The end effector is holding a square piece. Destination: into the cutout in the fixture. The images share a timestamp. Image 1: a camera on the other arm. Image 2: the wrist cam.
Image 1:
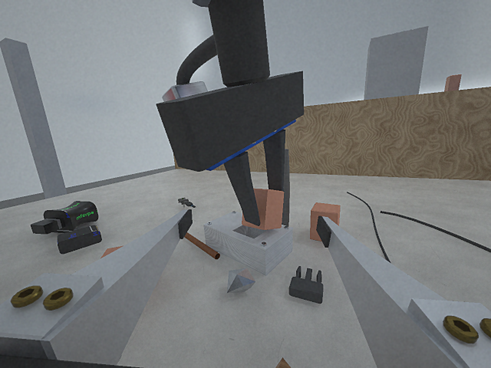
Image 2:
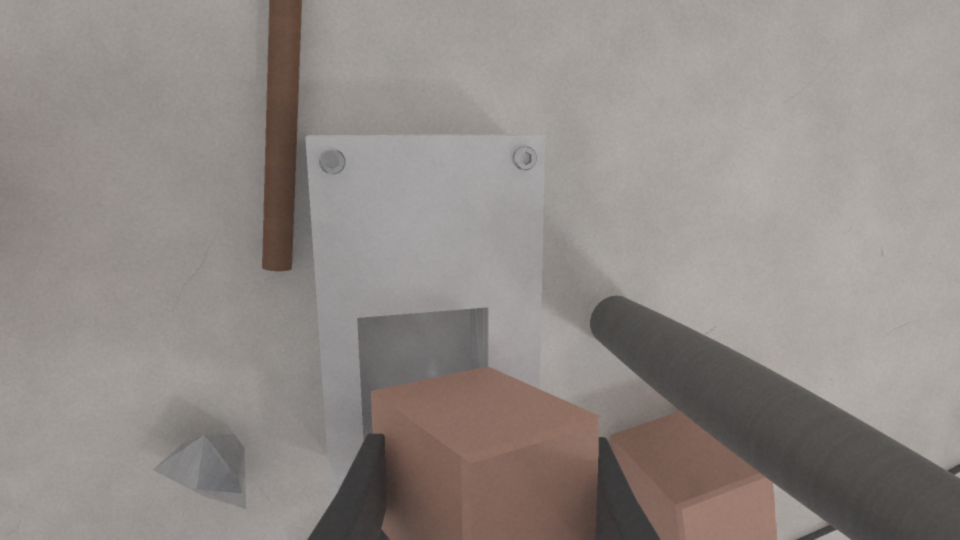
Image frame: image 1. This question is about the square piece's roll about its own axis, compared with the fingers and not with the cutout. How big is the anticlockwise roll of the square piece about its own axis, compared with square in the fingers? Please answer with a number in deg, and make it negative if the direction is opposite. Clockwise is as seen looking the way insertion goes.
2

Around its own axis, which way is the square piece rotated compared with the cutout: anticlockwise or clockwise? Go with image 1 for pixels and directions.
Clockwise

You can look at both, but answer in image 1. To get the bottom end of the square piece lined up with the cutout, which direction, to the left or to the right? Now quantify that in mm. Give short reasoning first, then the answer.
Leading end at (261, 226), cutout at (251, 229)
Gap along the axis ≈ 7.0 mm
Pushed straight in, it lands at (261, 232)
Its miss has a component of 9.7 px to the right
Scale that way ≈ 0.85 px/mm
Offset = 9.7 / 0.85 = 11.4 mm
So: Left, 11.4 mm

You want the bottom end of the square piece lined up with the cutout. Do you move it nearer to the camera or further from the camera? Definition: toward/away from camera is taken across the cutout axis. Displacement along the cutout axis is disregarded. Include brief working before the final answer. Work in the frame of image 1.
Image 1: leading end at (261, 226), cutout at (251, 229)
Image 2: leading end at (432, 439), cutout at (426, 374)
Let g be the gap along the axis, d the offset away from image 1's camera, and s the offset to the right in image 1
s ≈ 11.5 mm
In image 1 it looks 2.0 mm out along the axis: 0.9 g + 0.44 d - 0.01 s = 2.0
In image 2 it looks -5.0 mm across the axis (right is positive): 0.95 d + 0.32 s = -5.0
Solving: g = 6.8 mm, d = -9.1 mm
So: Further

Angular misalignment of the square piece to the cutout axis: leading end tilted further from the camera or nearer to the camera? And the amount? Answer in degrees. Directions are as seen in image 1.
Nearer, 17 degrees

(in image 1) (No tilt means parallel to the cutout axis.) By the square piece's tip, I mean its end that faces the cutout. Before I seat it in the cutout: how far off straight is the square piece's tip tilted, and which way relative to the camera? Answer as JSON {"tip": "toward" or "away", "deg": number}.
{"tip": "toward", "deg": 17}
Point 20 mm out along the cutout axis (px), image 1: (251, 213)
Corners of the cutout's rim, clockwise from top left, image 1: (232, 230), (249, 221), (271, 227), (254, 238)
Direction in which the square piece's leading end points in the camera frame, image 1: [-0.09, 0.99, -0.06]
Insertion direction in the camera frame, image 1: [0.05, 0.97, 0.24]
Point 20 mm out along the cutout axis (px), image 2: (441, 409)
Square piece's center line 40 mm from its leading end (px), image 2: (529, 510)
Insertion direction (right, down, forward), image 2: [-0.25, -0.22, 0.94]
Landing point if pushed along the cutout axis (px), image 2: (427, 426)
